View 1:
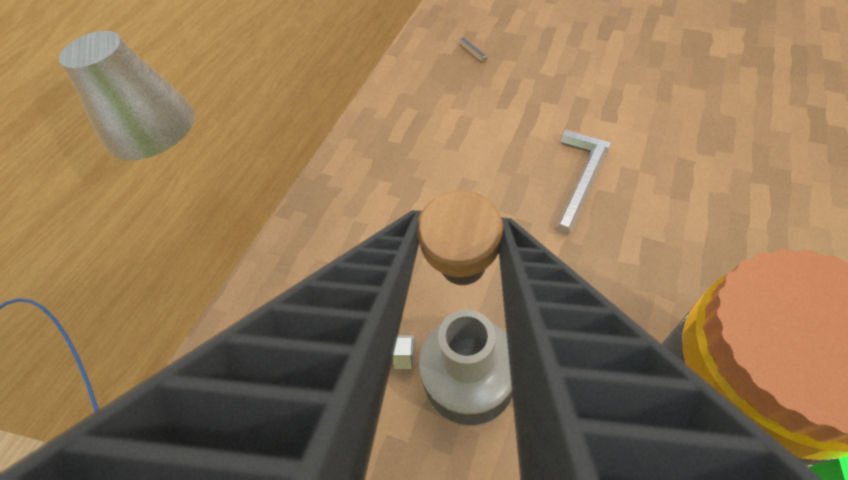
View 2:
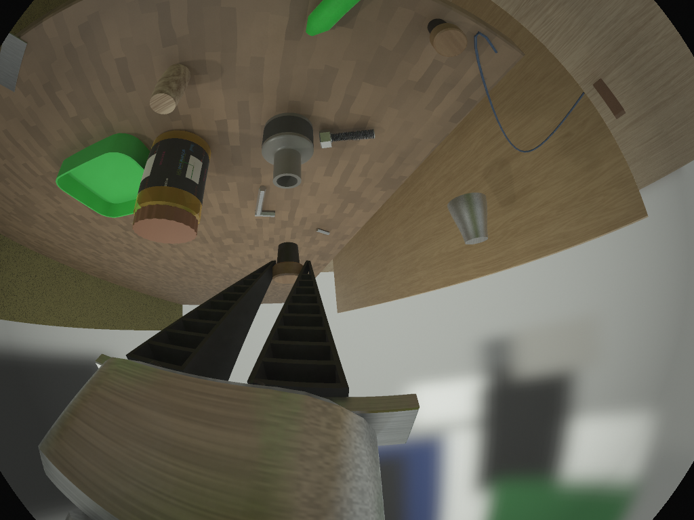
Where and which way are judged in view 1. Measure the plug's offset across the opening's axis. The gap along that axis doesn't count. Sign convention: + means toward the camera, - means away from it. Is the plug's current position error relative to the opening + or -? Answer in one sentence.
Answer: The error is -.
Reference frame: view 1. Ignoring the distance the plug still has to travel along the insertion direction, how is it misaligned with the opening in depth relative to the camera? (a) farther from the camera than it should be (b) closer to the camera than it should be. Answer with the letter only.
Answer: a
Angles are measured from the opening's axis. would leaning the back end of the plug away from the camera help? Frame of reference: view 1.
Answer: yes
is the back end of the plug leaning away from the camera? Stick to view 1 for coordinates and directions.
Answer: no
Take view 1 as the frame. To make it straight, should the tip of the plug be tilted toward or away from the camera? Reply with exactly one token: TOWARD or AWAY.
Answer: TOWARD
